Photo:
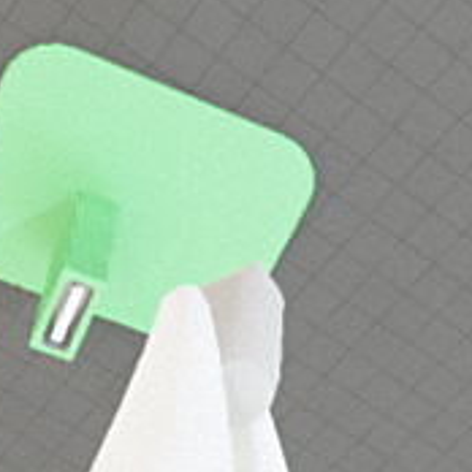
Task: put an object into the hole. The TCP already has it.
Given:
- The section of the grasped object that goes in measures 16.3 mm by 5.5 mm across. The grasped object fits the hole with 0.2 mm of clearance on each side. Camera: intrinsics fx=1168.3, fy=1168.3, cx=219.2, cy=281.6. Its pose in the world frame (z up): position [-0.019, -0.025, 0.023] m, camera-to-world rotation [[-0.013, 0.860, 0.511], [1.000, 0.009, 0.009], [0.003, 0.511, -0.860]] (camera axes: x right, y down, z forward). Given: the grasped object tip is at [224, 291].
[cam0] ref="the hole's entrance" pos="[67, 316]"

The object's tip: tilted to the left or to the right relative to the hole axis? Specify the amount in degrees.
Right, 4.9°

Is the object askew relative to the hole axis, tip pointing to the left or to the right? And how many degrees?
Right, 4.9°

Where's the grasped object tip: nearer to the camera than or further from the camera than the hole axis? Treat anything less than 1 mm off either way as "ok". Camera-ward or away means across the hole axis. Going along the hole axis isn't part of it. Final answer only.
Nearer

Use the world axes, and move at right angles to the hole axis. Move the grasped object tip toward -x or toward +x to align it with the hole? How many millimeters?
+x, 21.4 mm

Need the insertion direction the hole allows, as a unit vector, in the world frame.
[0.00, 0.00, -1.00]

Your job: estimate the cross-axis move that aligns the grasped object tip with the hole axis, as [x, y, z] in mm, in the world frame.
[21.4, -30.3, 0.0]

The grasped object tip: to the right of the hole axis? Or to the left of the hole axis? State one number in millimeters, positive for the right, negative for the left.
27.8

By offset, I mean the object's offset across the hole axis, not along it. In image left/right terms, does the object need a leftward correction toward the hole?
Yes

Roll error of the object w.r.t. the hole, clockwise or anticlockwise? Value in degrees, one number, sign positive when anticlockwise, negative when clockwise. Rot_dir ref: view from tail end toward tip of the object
-36.7

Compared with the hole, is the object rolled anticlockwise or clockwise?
Clockwise

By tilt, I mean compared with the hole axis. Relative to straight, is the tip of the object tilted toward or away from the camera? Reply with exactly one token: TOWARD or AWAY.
AWAY

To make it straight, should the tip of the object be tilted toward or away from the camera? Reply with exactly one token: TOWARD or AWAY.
TOWARD
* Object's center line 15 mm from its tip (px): [218, 333]
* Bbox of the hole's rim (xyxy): [40, 279, 94, 352]
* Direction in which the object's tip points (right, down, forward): [0.07, -0.42, 0.90]
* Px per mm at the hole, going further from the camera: 4.3
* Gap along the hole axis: 25.3 mm
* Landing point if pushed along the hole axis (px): [223, 221]
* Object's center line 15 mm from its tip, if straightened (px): [225, 341]
